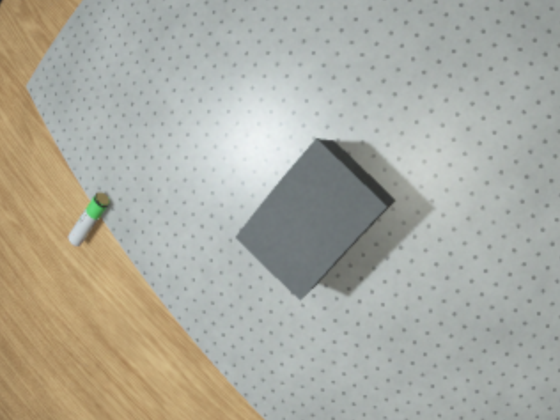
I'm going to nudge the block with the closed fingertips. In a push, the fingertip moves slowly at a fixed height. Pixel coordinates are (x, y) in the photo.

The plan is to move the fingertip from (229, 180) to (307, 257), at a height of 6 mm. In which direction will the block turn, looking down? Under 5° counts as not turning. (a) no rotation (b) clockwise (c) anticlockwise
c
